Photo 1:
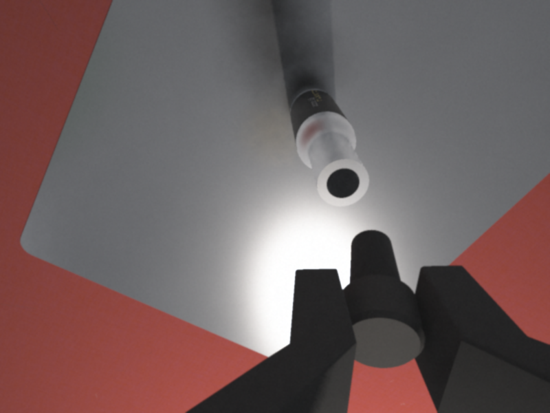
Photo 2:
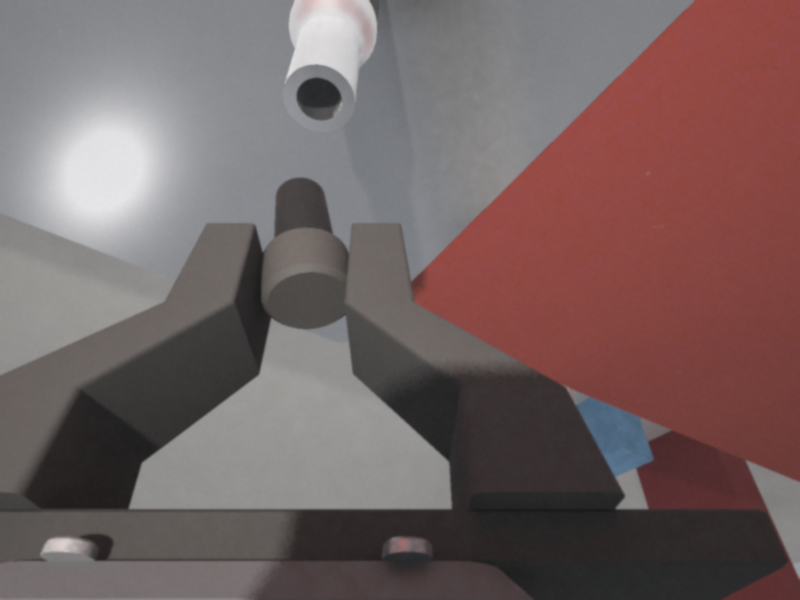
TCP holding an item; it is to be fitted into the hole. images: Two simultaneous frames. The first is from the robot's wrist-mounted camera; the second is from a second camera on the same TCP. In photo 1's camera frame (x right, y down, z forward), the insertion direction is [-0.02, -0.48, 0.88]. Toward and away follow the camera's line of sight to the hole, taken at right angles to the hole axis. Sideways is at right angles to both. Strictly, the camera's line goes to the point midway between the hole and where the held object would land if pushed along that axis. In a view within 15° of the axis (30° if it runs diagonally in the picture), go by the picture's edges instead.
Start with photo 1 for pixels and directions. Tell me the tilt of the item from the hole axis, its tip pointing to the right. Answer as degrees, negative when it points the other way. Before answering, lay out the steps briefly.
Tip at (371,246)
30 mm back along its center line: (380,343)
If it were straight, that would be at (411,340)
The difference has a component of 29.4 px to the left
At about 5.51 px/mm, that's 29.4 / 5.51 = 5.3 mm
Its back end leans asin(5.3 / 30) = 10° that way, so its tip points to the right
Final answer: 10

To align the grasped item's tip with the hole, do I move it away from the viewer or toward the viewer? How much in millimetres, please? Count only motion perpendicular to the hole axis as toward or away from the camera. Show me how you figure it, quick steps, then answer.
Photo 1: tip at (371,246), hole at (343,183)
Photo 2: tip at (300,198), hole at (319,99)
Let g be the gap along the axis, d the offset away from photo 1's camera, and s the offset to the right in photo 1
s ≈ 0.4 mm
In photo 1 it looks 17.5 mm out along the axis: 0.46 g + 0.89 d = 17.5
In photo 2 it looks 19.8 mm out along the axis: 0.48 g - 0.65 d + 0.58 s = 19.8
Solving: g = 39.6 mm, d = -0.8 mm
Final answer: away, 0.8 mm

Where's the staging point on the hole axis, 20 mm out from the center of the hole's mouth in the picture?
(354,211)

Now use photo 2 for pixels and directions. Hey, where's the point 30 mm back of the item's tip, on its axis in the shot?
(309,301)

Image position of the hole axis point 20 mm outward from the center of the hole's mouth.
(310,143)

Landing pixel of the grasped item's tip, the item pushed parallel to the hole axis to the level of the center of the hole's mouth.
(319,103)

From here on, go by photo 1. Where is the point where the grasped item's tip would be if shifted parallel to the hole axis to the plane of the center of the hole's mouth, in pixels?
(343,181)
